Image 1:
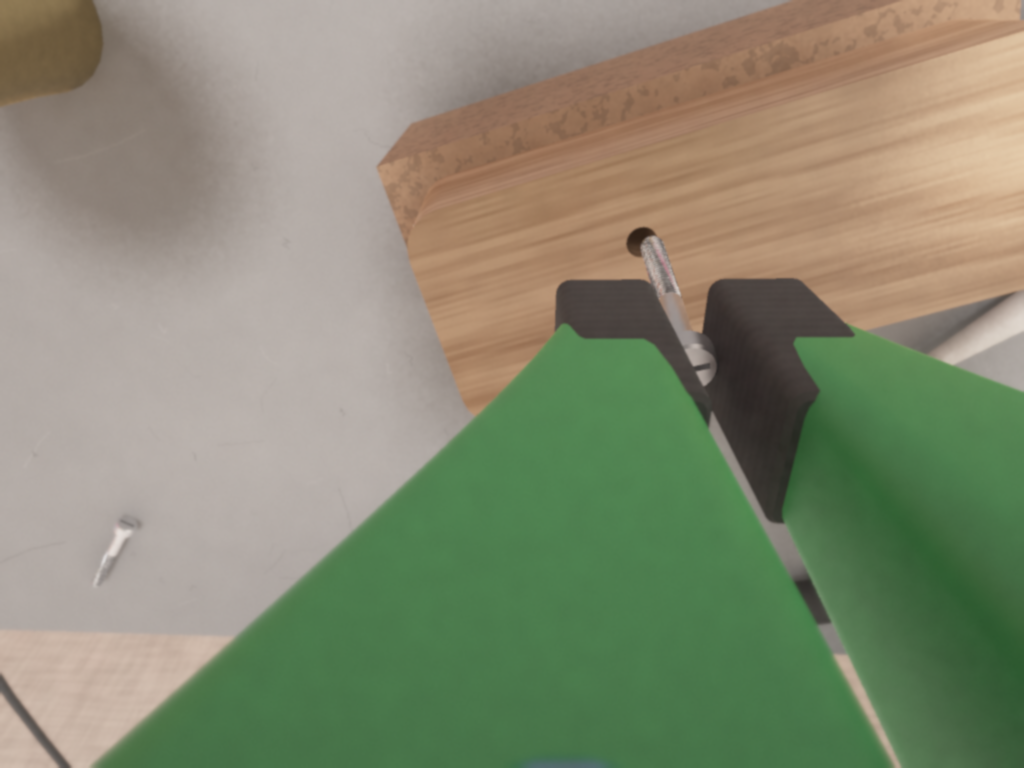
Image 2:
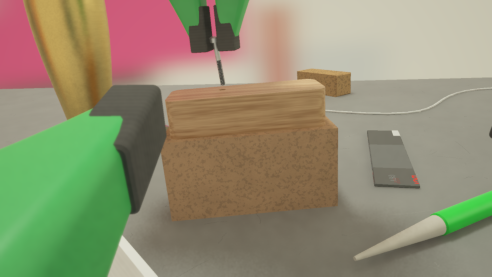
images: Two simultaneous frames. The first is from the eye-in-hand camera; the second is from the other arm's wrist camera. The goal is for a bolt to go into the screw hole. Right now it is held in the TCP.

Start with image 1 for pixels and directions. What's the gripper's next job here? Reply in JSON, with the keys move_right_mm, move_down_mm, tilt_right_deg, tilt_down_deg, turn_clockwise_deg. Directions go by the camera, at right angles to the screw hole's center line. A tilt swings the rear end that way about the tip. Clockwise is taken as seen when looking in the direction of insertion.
{"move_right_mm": -0.8, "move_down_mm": 0.3, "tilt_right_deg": 2, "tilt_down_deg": -8, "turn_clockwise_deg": 0}
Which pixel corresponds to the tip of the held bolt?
[652, 246]
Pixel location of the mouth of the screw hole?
[641, 242]
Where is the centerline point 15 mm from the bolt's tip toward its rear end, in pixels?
[670, 304]
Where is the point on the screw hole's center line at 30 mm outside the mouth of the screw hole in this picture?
[698, 336]
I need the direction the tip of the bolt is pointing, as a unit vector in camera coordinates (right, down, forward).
[0.03, -0.60, 0.80]
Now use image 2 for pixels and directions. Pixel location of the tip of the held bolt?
[223, 84]
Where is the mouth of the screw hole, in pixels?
[222, 89]
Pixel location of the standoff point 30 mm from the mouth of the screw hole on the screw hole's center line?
[216, 36]
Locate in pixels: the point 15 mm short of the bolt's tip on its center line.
[218, 59]
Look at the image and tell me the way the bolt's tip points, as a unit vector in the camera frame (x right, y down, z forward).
[0.15, 0.89, 0.43]
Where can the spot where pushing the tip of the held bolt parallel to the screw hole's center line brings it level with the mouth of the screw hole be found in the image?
[223, 89]
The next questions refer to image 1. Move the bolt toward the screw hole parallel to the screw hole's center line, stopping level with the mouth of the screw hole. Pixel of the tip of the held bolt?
[648, 240]
